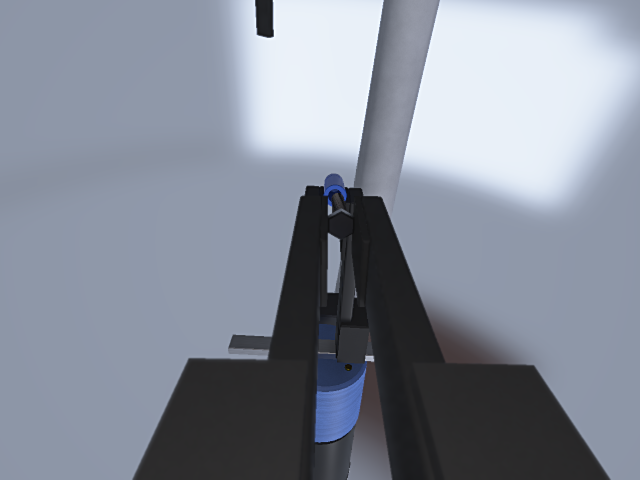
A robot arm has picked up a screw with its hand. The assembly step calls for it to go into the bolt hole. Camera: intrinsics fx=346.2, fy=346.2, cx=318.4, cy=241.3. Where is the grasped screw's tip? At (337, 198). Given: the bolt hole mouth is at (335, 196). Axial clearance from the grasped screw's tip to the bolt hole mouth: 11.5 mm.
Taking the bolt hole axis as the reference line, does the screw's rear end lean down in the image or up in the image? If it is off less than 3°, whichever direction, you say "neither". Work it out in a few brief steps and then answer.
Leading end at (337, 198)
30 mm back along its center line: (339, 215)
If it were straight, that would be at (339, 215)
The difference has a component of 0.0 px down in the image
At about 2.49 px/mm, that's 0.0 / 2.49 = 0.0 mm
Its rear end leans asin(0.0 / 30) = 0° that way
So: neither
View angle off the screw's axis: 13°
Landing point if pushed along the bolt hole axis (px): (337, 193)
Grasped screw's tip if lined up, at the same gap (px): (335, 201)
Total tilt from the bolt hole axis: 0°
